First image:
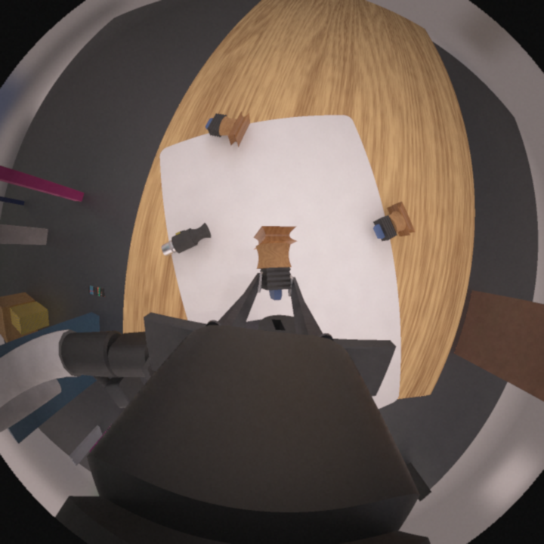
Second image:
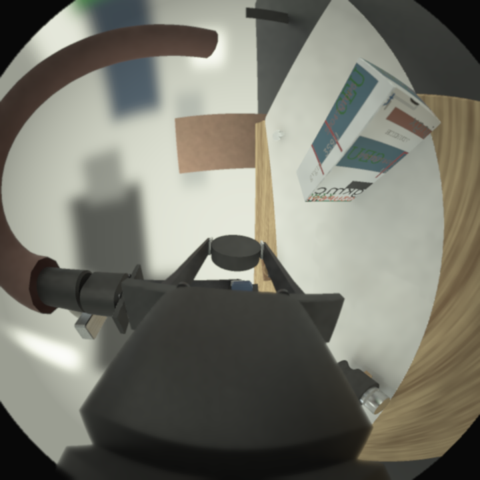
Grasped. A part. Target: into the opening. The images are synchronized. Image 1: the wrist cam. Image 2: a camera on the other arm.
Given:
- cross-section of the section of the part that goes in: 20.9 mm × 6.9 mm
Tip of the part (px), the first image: (275, 299)
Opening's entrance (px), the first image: (278, 324)
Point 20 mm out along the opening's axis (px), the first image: (280, 303)
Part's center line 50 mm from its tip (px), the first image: (273, 243)
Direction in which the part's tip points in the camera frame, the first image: [0.05, 1.00, -0.01]
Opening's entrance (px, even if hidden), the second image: (235, 262)
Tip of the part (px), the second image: (241, 282)
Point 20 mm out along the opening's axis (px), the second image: (233, 278)
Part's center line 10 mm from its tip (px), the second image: (242, 290)
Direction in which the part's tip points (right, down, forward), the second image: [-0.13, -0.95, -0.29]
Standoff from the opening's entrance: 21 mm
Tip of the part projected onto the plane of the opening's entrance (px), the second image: (243, 264)
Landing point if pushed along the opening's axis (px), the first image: (273, 320)

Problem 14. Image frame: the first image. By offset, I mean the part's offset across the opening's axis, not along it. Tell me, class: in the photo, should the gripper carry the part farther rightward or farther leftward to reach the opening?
It should carry it farther rightward.

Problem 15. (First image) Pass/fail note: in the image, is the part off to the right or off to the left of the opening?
Off to the left

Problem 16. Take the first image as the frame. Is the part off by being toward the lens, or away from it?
Away from the lens, 7 mm.

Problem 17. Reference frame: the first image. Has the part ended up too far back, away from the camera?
Yes

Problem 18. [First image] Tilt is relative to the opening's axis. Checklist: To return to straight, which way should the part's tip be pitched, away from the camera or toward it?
The tip should be pitched 10° away from the camera.

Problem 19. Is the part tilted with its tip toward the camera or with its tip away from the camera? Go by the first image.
It's tilted 10° with its tip toward the camera.

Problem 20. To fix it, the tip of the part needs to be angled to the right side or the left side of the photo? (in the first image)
It needs to be angled to the left side.

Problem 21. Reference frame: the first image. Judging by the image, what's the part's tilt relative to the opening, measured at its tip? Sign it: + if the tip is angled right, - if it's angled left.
10°

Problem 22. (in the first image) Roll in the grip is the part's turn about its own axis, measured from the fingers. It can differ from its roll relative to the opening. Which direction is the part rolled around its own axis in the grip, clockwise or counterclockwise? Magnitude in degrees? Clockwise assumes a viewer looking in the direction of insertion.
Counterclockwise, 14°

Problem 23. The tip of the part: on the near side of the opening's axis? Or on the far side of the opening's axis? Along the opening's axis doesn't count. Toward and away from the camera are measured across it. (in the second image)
Near side

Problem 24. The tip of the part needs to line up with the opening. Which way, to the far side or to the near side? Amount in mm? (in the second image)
Far side, 3 mm
